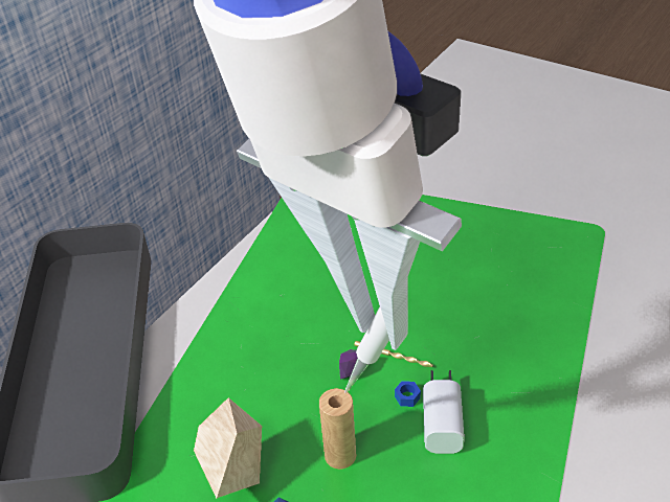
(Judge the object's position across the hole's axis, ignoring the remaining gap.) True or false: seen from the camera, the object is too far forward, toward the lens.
False
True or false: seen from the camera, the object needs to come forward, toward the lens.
True
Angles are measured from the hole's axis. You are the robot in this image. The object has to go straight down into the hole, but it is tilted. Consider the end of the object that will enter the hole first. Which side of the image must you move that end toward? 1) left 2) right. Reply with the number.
2
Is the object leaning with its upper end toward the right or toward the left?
Its upper end is leaning toward the right.
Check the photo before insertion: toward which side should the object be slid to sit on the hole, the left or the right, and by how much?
The left, 6.6 mm
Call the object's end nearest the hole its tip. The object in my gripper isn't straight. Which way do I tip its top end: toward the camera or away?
Away from the camera.
